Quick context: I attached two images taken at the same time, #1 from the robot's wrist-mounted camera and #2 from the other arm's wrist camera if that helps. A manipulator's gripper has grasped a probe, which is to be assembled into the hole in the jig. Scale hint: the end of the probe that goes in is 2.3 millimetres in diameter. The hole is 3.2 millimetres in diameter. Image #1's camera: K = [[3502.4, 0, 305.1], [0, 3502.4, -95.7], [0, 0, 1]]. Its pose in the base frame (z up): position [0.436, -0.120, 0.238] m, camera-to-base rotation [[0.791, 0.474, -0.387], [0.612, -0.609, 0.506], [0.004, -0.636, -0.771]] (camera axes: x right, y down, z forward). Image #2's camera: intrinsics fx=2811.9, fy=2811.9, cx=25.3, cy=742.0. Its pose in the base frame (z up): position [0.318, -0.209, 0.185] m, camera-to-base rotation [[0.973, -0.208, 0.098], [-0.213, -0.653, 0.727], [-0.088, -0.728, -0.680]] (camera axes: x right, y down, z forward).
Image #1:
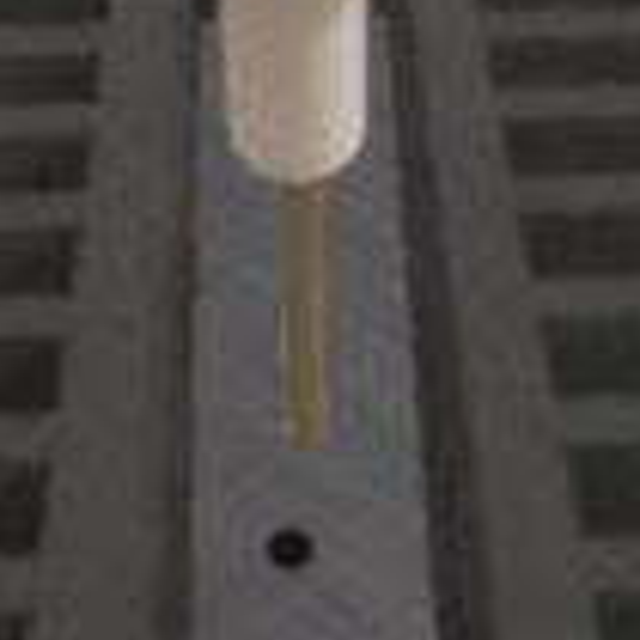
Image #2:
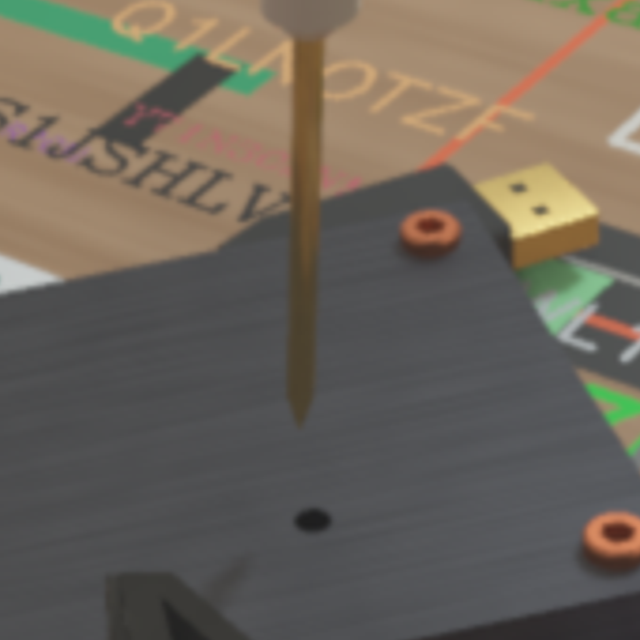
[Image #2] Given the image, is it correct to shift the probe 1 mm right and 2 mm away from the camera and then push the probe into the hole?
Not yet. That move goes the wrong way. Swing the probe's upper end 2 degrees left and 3 degrees away from the camera, pivoting on its bottom. Move the probe 1 mm right and 2 mm towards the camera. Then guide it straight in.
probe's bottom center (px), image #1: (307, 457)
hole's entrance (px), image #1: (290, 548)
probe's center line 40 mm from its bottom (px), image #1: (296, 116)
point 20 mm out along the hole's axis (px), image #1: (290, 384)
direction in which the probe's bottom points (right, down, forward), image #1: [0.02, 0.59, 0.81]
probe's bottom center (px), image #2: (299, 427)
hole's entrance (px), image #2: (313, 520)
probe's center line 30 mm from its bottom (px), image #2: (307, 115)
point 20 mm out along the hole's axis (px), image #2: (308, 321)
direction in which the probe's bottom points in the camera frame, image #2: [0.05, 0.69, 0.72]
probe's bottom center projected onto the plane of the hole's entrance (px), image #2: (301, 506)
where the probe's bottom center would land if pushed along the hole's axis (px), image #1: (306, 522)
